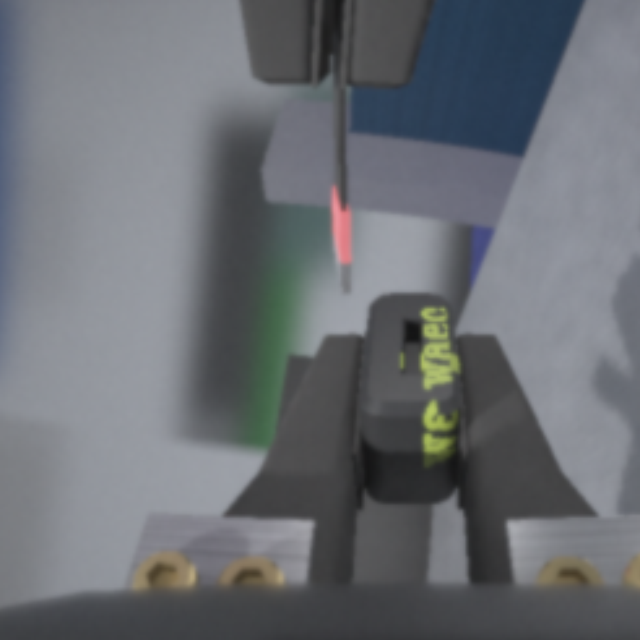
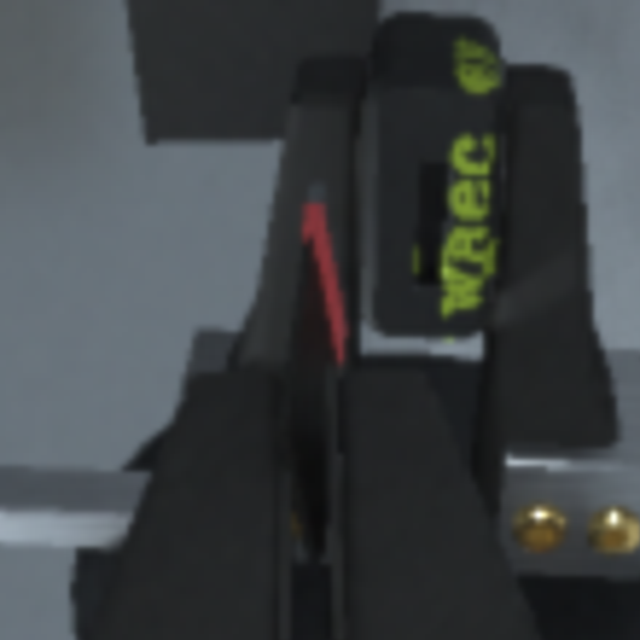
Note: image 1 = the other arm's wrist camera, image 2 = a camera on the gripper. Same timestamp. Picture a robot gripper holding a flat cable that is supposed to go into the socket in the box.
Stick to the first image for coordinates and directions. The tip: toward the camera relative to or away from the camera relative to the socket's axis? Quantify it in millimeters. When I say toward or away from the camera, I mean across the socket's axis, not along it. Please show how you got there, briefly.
The first image: tip at (342,274), socket at (412,343)
The second image: tip at (329,244), socket at (433,227)
Let g be the gap along the axis, d the offset away from the first image's camera, and s the offset to the right in the first image
s ≈ -8.5 mm
In the first image it looks 8.5 mm out along the axis: 0.83 g + 0.55 d + 0.04 s = 8.5
In the second image it looks 1.5 mm out along the axis: 0.48 g - 0.88 d - 0.03 s = 1.5
Solving: g = 8.5 mm, d = 3.2 mm
So: away, 3.2 mm
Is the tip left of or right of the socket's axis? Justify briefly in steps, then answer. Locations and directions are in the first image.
Tip at (342,274), socket at (412,343)
Gap along the axis ≈ 8.5 mm
Pushed straight in, it lands at (346,332)
Its miss has a component of 65.5 px left
Scale that way ≈ 7.75 px/mm
Offset = 65.5 / 7.75 = 8.5 mm
So: left
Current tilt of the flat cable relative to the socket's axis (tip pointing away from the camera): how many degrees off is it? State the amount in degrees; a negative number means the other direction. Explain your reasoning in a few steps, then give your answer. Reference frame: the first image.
If it were straight, the flat cable would be seen about 64° from end-on
It's seen about 67° from end-on
Its back end leans 67 - 64 = 3° away from the camera, so its tip points toward the camera
So: -3
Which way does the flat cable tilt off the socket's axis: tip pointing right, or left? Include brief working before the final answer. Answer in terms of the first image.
Tip at (342,274)
30 mm back along its center line: (338,25)
If it were straight, that would be at (329,26)
The difference has a component of 7.7 px right
At about 9.48 px/mm, that's 7.7 / 9.48 = 0.8 mm
Its back end leans asin(0.8 / 30) = 2° that way, so its tip points left
So: left
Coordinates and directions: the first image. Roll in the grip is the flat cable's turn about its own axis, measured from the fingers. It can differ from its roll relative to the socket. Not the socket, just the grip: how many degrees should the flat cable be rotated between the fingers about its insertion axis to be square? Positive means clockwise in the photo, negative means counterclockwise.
10°
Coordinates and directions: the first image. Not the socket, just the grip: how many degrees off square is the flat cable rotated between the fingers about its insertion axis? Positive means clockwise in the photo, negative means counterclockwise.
-10°
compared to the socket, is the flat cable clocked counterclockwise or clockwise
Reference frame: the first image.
counterclockwise
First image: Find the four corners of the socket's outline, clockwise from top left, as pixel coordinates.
(404,318), (420,318), (422,372), (403,372)
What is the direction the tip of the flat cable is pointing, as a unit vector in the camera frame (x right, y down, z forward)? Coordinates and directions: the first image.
[-0.02, 0.81, 0.59]
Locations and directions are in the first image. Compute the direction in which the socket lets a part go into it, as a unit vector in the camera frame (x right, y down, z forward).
[0.00, 0.77, 0.63]
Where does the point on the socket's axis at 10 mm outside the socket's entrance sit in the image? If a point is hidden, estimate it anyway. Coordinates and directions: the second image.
(432,285)
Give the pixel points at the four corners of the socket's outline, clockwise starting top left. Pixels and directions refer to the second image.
(423,164), (449,165), (442,287), (417,286)
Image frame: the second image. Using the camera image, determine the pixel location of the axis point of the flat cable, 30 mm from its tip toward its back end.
(305,456)
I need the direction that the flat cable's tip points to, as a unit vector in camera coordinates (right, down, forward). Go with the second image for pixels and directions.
[0.04, -0.61, 0.79]
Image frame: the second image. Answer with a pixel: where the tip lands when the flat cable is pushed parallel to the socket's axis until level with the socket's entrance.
(336,197)
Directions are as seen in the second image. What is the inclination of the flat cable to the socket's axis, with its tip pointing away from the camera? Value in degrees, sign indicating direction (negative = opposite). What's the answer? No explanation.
+3
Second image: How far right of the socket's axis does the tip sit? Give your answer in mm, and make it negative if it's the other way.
-8.7
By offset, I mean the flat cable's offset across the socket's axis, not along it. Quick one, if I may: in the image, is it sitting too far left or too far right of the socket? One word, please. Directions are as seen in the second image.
left
